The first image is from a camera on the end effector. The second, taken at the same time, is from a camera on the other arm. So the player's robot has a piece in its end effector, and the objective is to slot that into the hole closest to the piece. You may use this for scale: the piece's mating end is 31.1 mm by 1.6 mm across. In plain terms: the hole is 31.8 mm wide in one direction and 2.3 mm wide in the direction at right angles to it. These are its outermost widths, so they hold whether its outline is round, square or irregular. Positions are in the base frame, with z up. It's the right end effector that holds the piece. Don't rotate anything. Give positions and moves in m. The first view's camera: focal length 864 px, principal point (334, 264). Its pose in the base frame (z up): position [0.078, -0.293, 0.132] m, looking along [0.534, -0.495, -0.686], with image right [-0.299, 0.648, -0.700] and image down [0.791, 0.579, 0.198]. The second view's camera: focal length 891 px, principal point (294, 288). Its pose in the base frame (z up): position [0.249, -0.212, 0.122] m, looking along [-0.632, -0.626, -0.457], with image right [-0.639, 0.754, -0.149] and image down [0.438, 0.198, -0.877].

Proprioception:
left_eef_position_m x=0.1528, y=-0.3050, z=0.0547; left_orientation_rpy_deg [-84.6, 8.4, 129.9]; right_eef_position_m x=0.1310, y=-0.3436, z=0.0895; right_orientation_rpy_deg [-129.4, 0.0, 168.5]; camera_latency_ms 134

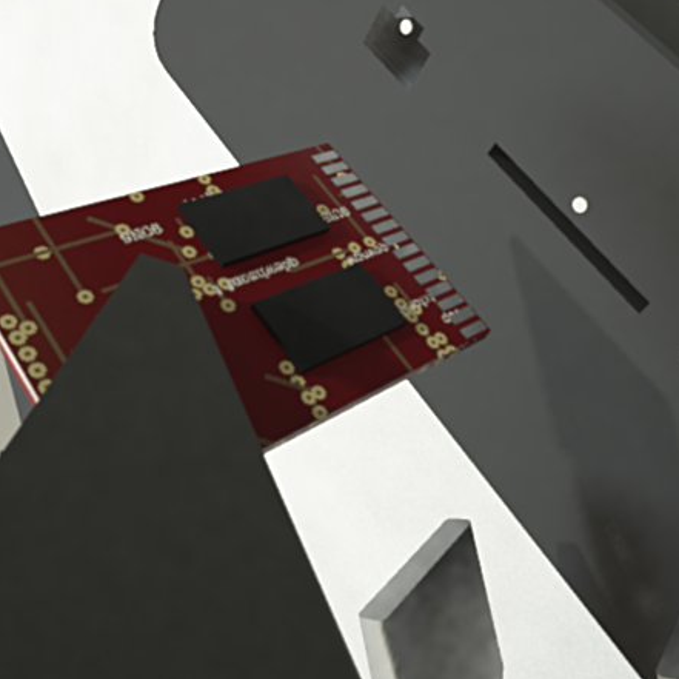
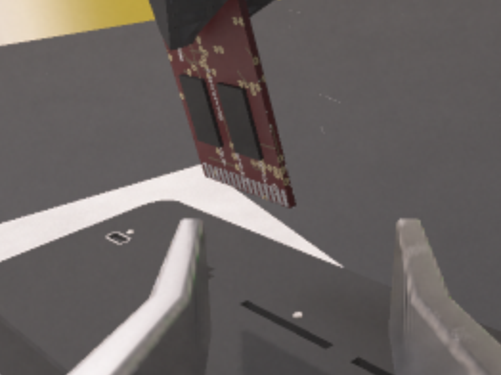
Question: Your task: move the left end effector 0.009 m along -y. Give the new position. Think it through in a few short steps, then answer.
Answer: Now at x=0.1528, y=-0.3050, z=0.0547
Move by x=0.0000, y=-0.0090, z=0.0000
x: 0.1528 + 0.0000 = 0.1528
y: -0.3050 - 0.0090 = -0.3140
z: 0.0547 + 0.0000 = 0.0547
Final answer: x=0.1528, y=-0.3140, z=0.0547
